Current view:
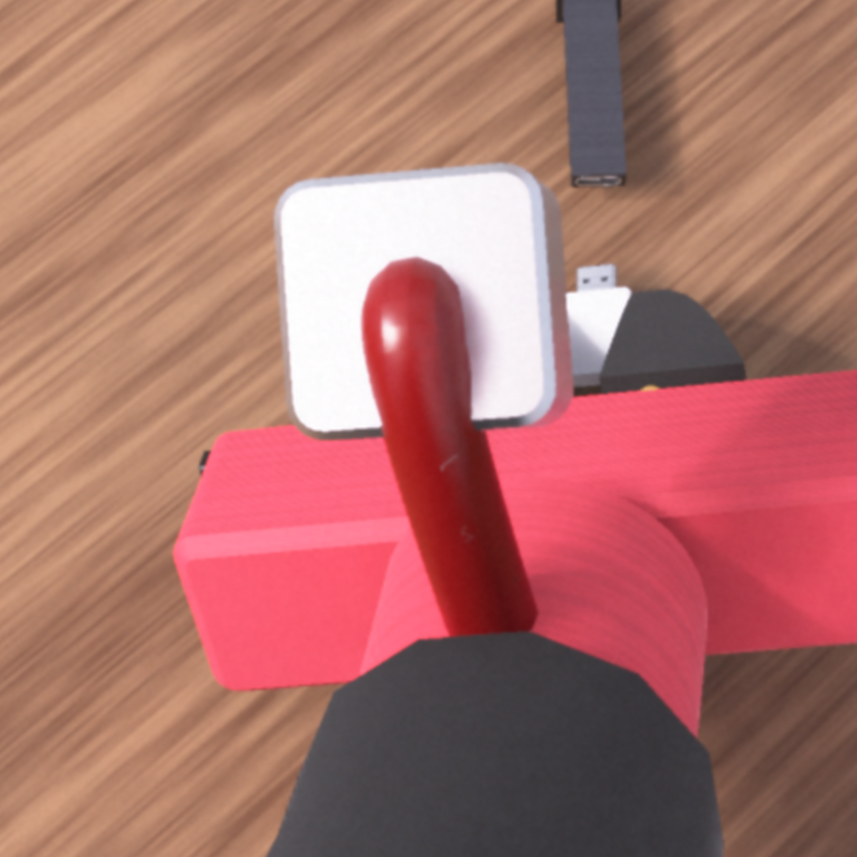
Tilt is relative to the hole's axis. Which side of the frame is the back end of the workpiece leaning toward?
Left

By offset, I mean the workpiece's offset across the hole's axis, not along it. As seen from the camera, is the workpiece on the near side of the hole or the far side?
near

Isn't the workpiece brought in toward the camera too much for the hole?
Yes

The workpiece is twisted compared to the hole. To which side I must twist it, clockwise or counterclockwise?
Clockwise

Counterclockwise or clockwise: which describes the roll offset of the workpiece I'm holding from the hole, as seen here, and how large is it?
Counterclockwise, 12.7°.

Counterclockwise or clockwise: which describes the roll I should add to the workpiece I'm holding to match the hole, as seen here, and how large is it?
Clockwise, 12.7°.

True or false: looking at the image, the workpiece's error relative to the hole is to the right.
False
